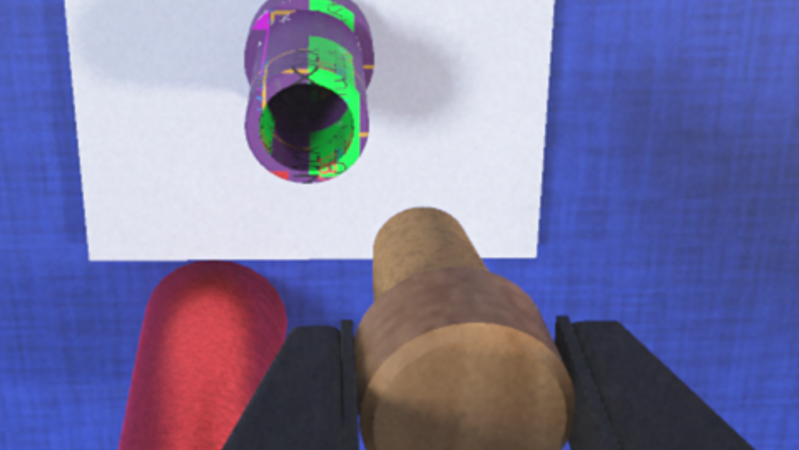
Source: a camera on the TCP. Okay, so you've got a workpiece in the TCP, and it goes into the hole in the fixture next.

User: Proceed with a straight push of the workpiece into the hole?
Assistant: No. Tilt the workpiece's tail end 3° left, pivoting on its tip. Shift the workpiece 12.6 mm left and 1.4 mm to the far side. Then guide it straight in.

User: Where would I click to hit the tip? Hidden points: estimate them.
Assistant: x=420, y=249

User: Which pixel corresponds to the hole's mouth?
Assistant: x=306, y=127

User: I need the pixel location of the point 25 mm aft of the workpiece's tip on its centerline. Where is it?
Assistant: x=460, y=391

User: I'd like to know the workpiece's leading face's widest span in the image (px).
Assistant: 96 px

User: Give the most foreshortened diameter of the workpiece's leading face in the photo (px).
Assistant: 84 px

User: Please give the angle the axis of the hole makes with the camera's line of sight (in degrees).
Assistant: 22°

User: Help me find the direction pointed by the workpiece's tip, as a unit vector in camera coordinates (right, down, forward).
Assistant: [-0.05, -0.36, 0.93]

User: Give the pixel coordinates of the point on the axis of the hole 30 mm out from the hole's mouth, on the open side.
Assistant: x=303, y=225

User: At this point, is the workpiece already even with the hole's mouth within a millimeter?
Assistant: no

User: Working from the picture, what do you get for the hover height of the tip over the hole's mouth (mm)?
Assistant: 40.1 mm

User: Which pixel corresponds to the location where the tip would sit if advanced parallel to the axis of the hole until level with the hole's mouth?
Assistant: x=396, y=112

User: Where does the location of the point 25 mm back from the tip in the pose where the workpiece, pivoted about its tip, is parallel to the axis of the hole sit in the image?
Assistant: x=445, y=392
